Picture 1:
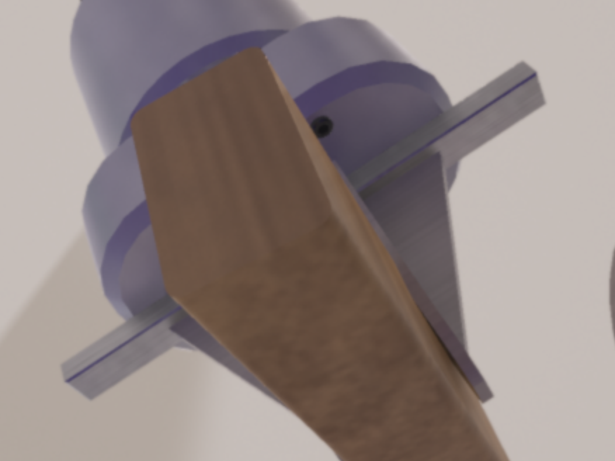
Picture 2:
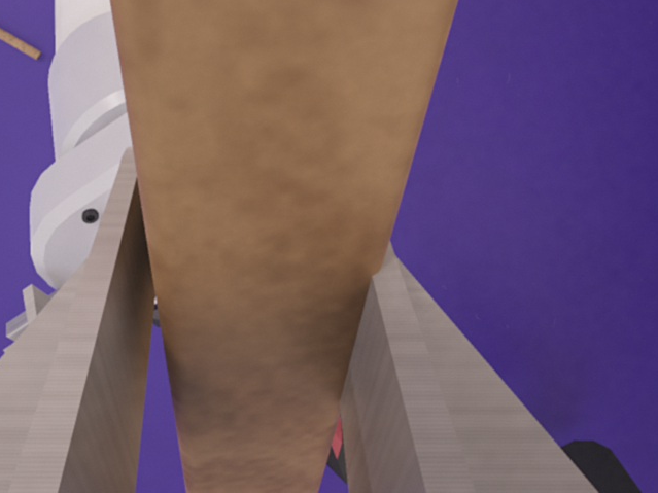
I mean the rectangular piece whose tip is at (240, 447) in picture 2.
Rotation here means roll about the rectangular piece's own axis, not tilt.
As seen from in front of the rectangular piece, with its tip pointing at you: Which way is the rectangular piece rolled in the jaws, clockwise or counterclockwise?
clockwise

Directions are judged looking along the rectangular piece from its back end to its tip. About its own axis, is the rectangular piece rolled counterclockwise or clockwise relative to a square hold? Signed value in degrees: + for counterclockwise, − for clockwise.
8
